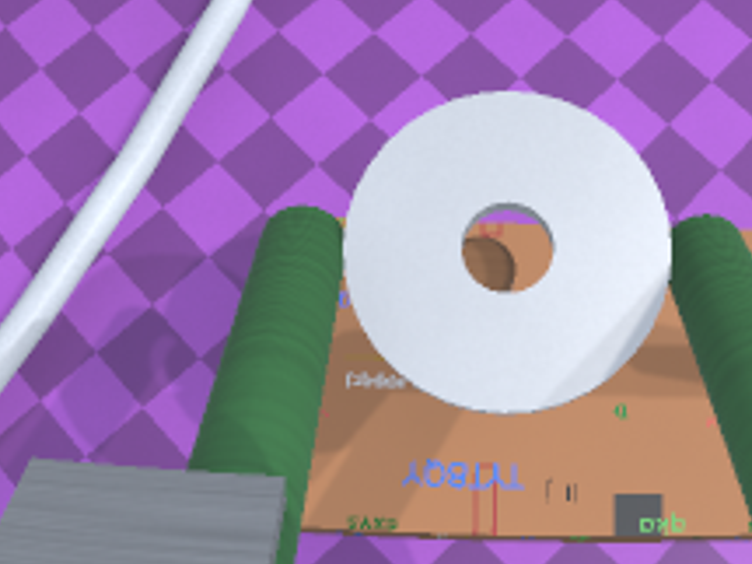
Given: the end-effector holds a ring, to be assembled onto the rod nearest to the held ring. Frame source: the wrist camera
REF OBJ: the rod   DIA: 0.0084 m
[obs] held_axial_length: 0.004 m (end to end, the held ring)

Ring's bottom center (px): (507, 254)
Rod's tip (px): (480, 266)
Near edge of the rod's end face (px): (475, 293)
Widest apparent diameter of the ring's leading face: 319 px
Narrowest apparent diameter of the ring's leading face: 310 px
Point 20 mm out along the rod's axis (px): (490, 203)
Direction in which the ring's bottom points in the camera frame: [0.06, 0.34, 0.94]
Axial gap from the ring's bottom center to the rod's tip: 4.8 mm
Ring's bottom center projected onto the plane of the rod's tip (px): (504, 268)
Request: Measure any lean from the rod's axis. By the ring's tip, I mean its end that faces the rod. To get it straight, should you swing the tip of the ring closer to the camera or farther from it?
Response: closer
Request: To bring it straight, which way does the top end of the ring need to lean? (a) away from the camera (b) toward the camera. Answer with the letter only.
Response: a
